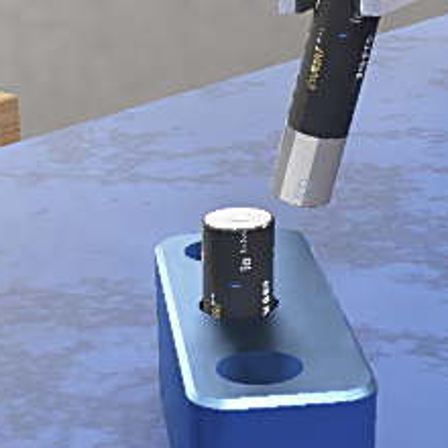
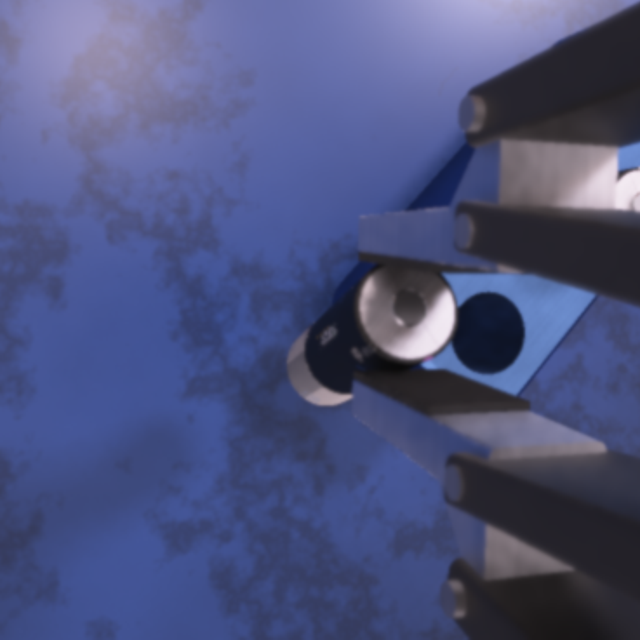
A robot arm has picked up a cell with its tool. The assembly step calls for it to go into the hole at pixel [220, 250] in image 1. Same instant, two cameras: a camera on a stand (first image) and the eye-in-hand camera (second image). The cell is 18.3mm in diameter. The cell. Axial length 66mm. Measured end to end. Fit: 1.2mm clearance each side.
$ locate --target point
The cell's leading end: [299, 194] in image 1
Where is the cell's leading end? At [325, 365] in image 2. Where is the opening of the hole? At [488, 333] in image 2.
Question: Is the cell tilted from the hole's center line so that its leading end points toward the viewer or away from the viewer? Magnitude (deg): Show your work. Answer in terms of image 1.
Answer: If it were straight, the cell would be seen about 73° from end-on
It's seen about 68° from end-on
Its rear end leans 73 - 68 = 5° toward the viewer, so its leading end points away from the viewer
=> 5° away
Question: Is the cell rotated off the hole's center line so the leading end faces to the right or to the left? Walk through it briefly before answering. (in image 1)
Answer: Leading end at [299, 194]
50 mm back along its center line: [343, 27]
If it were straight, that would be at [301, 19]
The difference has a component of 41.2 px to the right
At about 3.63 px/mm, that's 41.2 / 3.63 = 11.3 mm
Its rear end leans asin(11.3 / 50) = 13° that way, so its leading end points to the left
=> left
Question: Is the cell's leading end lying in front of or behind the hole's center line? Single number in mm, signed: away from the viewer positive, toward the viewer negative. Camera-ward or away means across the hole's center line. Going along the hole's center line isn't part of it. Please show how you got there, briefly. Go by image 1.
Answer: Image 1: leading end at [299, 194], hole at [220, 250]
Image 2: leading end at [325, 365], hole at [488, 333]
Let g be the gap along the axis, d the offset away from image 1's camera, and s the offset to the right in image 1
s ≈ 22.5 mm
In image 1 it looks 15.2 mm out along the axis: 0.95 g + 0.32 d - 0.01 s = 15.2
In image 2 it looks -36.0 mm out along the axis: 0.45 g - 0.6 d - 0.66 s = -36.0
Solving: g = 3.5 mm, d = 37.9 mm
=> 37.9
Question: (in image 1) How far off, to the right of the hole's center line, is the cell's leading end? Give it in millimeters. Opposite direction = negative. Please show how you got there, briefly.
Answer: Leading end at [299, 194], hole at [220, 250]
Gap along the axis ≈ 3.4 mm
Pushed straight in, it lands at [299, 205]
Its miss has a component of 78.9 px to the right
Scale that way ≈ 3.5 px/mm
Offset = 78.9 / 3.5 = 22.5 mm
=> 22.5
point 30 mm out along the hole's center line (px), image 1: [219, 143]
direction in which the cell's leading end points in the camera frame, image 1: [-0.14, 0.78, 0.61]
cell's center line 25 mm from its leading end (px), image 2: [351, 348]
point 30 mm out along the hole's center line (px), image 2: [549, 341]
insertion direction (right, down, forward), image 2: [-0.31, 0.05, 0.95]
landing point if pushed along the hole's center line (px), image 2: [321, 364]
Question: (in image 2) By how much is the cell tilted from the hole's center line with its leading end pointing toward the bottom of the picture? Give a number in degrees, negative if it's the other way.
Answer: 13
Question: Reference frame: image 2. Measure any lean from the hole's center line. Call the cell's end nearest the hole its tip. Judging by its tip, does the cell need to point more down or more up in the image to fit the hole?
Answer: up
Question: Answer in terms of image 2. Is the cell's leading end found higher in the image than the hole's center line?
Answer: no
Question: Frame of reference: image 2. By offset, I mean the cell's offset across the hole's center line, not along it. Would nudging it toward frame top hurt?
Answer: No
